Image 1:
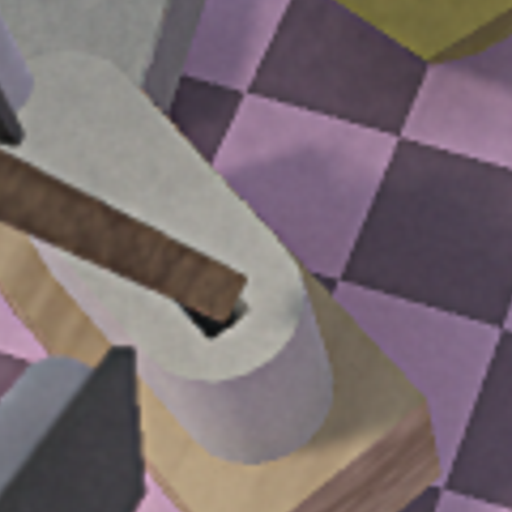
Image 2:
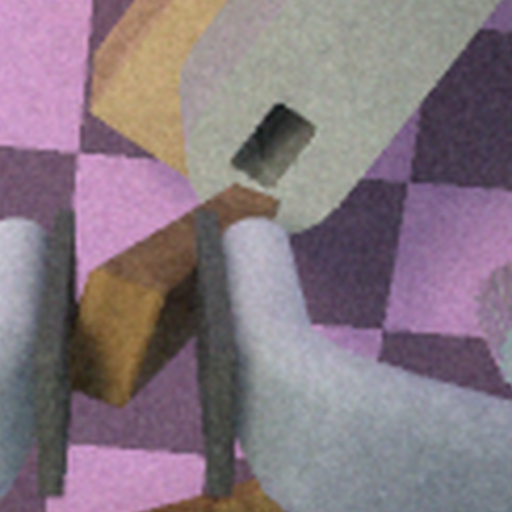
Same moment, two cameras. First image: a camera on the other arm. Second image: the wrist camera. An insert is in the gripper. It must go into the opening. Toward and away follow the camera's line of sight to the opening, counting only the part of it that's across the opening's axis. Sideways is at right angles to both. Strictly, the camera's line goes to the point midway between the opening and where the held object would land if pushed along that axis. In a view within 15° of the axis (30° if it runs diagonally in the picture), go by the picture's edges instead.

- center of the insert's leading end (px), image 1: (206, 284)
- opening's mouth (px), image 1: (206, 296)
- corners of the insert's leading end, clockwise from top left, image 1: (186, 245), (251, 278), (226, 324), (161, 290)
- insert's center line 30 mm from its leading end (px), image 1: (37, 202)
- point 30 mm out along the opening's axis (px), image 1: (148, 164)
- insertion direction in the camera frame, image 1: [-0.02, 0.46, 0.89]
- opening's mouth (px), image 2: (274, 147)
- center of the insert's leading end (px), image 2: (244, 229)
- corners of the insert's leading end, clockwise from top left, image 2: (233, 181), (282, 199), (254, 276), (206, 258)
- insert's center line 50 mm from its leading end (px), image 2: (122, 327)
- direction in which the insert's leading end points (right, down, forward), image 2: [0.23, -0.03, 0.97]
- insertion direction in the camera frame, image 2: [0.00, -0.27, 0.96]
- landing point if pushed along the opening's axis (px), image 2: (235, 181)
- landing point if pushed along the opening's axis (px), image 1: (230, 339)

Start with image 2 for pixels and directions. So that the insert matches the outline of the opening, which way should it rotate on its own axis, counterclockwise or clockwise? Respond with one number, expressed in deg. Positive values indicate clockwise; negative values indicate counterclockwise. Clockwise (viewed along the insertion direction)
18.4

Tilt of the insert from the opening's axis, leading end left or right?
right

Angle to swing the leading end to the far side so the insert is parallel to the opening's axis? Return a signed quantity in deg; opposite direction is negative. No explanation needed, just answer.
-16.7

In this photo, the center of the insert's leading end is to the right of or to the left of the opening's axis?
left

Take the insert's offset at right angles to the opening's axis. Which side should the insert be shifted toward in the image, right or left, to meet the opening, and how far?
Right, 5.0 mm

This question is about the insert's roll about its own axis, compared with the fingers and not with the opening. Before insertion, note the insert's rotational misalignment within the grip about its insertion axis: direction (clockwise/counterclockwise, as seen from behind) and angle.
Clockwise, 18.9°

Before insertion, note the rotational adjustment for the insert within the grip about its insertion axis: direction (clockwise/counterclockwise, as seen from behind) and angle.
Counterclockwise, 18.9°

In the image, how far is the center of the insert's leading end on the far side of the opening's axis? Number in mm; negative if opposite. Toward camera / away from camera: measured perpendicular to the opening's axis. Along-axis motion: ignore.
2.8

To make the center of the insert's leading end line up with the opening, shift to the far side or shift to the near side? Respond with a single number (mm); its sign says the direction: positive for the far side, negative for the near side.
-2.8
